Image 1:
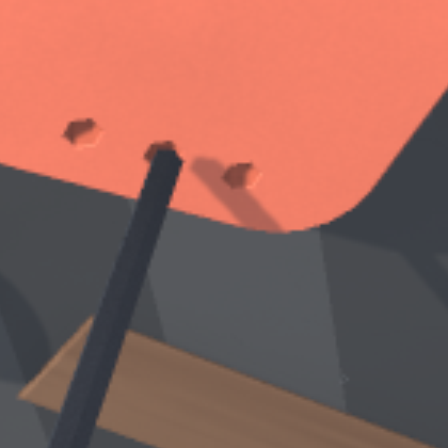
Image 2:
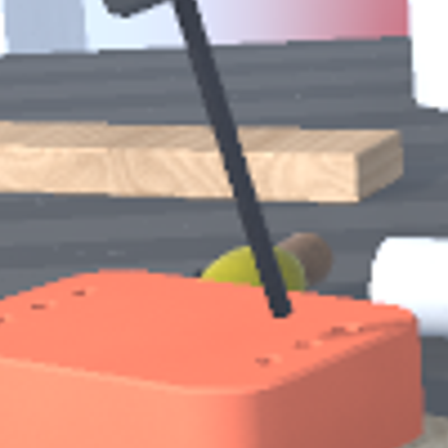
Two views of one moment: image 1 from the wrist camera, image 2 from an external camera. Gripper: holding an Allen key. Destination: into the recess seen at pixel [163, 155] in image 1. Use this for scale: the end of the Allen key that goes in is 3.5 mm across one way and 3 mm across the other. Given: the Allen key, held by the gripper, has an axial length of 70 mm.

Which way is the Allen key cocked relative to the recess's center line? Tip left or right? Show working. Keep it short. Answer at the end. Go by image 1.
Tip at (168, 160)
30 mm back along its center line: (102, 347)
If it were straight, that would be at (207, 386)
The difference has a component of 96.6 px left
At about 11.27 px/mm, that's 96.6 / 11.27 = 8.6 mm
Its rear end leans asin(8.6 / 30) = 17° that way, so its tip points right
Final answer: Right
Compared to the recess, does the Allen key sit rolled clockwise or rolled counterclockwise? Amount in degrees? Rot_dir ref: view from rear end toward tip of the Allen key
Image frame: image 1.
Can't tell exactly from this view: probably between 13° clockwise and 19° counterclockwise. A closer look or another angle would help.
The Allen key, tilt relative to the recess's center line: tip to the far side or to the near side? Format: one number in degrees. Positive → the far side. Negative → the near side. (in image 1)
11
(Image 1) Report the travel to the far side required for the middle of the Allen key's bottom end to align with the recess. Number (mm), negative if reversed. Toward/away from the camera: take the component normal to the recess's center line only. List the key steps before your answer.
Image 1: tip at (168, 160), recess at (163, 155)
Image 2: tip at (282, 314), recess at (308, 344)
Let g be the gap along the axis, d the offset away from image 1's camera, and s the offset to the right in image 1
s ≈ 0.4 mm
In image 1 it looks 0.5 mm out along the axis: 0.68 g + 0.73 d = 0.5
In image 2 it looks 4.7 mm out along the axis: 0.96 g - 0.03 d + 0.27 s = 4.7
Solving: g = 4.7 mm, d = -3.7 mm
Final answer: 3.7
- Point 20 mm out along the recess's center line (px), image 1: (186, 292)
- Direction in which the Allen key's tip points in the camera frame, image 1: [0.32, -0.52, 0.79]
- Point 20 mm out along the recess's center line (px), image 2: (300, 212)
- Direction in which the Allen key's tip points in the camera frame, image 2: [0.23, 0.83, 0.51]
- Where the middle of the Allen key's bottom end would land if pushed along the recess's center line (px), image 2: (284, 344)
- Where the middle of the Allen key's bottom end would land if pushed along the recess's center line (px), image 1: (162, 131)
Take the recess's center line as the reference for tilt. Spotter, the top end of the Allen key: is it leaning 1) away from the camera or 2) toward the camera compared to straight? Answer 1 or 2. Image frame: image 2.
2
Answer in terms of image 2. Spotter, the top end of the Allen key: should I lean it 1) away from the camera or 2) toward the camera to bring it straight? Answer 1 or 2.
1
